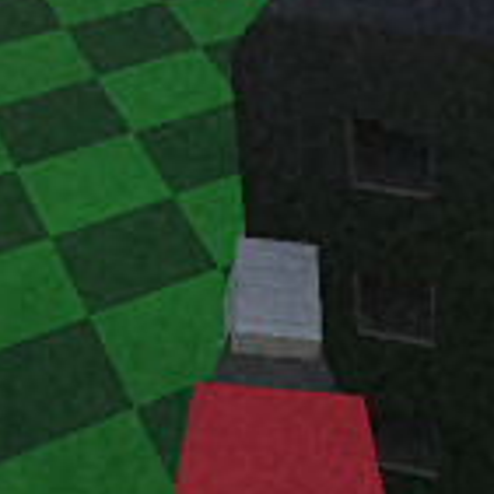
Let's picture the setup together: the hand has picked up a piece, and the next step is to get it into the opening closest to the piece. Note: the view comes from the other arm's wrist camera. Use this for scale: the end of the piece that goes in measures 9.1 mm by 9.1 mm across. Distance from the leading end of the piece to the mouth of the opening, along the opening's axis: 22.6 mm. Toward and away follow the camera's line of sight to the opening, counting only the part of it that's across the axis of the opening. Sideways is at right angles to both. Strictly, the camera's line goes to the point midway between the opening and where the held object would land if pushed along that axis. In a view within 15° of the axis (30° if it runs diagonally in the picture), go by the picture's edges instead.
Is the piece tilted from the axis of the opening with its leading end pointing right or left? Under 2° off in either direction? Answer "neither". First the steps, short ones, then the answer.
Leading end at (270,270)
20 mm back along its center line: (271,398)
If it were straight, that would be at (202,397)
The difference has a component of 62.2 px right
At about 9.61 px/mm, that's 62.2 / 9.61 = 6.5 mm
Its tail end leans asin(6.5 / 20) = 19° that way, so its leading end points left
Answer: left
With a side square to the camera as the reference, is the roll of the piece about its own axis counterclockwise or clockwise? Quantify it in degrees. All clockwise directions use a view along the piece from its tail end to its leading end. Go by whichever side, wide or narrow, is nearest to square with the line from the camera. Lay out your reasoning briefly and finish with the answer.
Across its leading end, its midline runs from (233,266) to (307,274)
Square to the camera, that would run from (233,271) to (308,268)
So it's rolled about 11° clockwise
Answer: 11° clockwise
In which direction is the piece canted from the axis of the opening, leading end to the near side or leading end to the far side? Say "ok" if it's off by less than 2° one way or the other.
far side
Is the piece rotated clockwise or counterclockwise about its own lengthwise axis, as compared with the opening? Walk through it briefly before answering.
Across its leading end, its midline runs from (233,266) to (307,274)
Matched to the opening, that would run from (233,273) to (307,267)
So it's rolled about 14° clockwise
Answer: clockwise
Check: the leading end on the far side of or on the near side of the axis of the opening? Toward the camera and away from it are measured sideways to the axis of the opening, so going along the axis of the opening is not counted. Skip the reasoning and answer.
far side
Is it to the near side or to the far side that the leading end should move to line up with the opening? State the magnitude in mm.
4.1 mm to the near side
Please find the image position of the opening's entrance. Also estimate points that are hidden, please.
(389,157)
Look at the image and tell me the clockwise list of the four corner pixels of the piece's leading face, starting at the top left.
(239,236), (314,244), (300,302), (227,295)
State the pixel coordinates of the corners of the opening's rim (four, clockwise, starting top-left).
(349,119), (428,130), (429,195), (352,184)
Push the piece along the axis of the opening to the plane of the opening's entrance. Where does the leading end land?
(332,155)
